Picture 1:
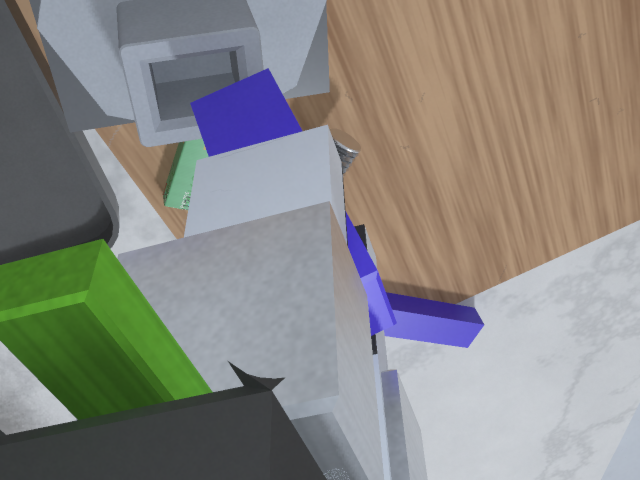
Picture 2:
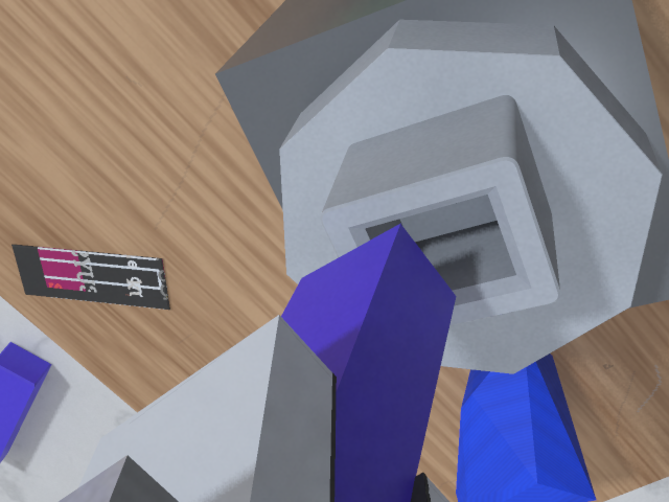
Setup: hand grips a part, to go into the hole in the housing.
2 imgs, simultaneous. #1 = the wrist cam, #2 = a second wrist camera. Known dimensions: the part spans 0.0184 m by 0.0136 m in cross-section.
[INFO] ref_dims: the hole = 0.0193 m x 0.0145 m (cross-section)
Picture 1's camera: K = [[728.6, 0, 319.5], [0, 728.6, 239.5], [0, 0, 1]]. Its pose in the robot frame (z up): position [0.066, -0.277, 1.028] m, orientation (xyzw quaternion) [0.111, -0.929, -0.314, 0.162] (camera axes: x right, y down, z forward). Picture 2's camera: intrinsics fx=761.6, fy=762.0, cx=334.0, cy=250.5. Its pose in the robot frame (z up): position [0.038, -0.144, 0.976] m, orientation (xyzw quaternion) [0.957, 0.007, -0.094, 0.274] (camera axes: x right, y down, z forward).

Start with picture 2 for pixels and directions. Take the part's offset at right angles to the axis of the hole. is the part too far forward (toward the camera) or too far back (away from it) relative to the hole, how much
too far back, 1.9 mm
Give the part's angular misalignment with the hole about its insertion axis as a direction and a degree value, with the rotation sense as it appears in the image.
anticlockwise 15 deg
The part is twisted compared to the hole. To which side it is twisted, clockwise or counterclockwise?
Counterclockwise
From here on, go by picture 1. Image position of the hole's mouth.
[198, 90]
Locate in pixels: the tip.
[240, 108]
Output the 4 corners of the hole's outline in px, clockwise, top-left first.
[148, 66], [237, 54], [244, 111], [161, 124]
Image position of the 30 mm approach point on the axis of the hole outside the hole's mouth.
[214, 162]
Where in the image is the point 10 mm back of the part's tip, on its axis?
[250, 132]
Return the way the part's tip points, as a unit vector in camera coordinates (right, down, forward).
[-0.30, -0.63, 0.72]
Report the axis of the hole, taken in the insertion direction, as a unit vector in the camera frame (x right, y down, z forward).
[-0.23, -0.62, 0.75]
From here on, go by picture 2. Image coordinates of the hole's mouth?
[439, 257]
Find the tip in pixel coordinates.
[378, 284]
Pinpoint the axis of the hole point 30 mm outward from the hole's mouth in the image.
[422, 393]
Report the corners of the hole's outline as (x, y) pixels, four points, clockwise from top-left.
[363, 234], [487, 199], [516, 281], [397, 309]
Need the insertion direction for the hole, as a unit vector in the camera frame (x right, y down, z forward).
[0.18, -0.52, 0.83]
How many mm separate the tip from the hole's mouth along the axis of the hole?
7.0 mm
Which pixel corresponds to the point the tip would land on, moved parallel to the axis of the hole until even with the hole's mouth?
[384, 258]
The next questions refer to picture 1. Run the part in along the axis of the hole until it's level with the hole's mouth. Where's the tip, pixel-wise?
[235, 93]
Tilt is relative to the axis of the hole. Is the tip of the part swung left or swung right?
It's swung left.
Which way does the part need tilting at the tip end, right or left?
Right
